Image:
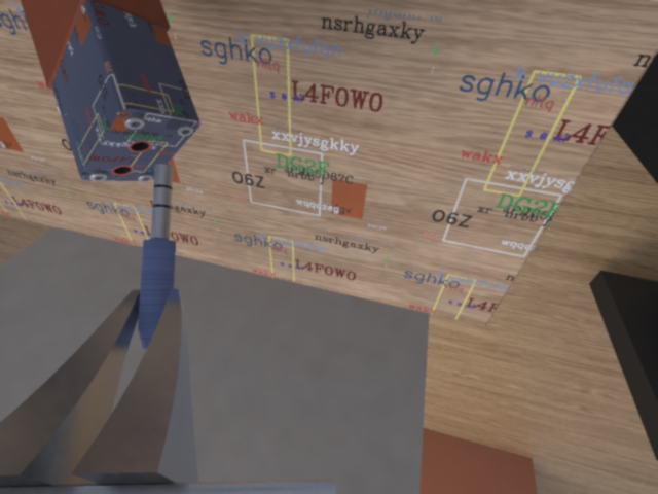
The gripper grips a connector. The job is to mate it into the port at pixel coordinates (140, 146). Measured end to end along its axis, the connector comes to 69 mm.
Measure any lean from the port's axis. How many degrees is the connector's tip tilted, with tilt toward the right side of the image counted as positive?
20°
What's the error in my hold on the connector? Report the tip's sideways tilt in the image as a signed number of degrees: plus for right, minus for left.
20°
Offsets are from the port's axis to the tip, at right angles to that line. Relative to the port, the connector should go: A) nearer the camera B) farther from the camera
B
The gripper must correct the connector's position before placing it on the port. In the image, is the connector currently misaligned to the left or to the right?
To the right
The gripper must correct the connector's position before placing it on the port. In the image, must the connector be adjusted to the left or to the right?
To the left
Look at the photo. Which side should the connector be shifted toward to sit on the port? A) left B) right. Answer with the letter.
A
